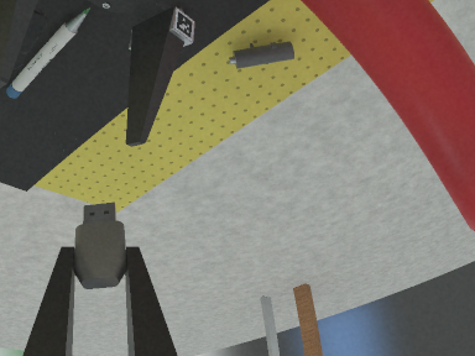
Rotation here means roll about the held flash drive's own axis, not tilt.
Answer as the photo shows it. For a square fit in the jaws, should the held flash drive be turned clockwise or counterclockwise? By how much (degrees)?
Clockwise, 8°

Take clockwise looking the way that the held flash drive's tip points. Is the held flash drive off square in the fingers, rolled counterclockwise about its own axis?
Yes
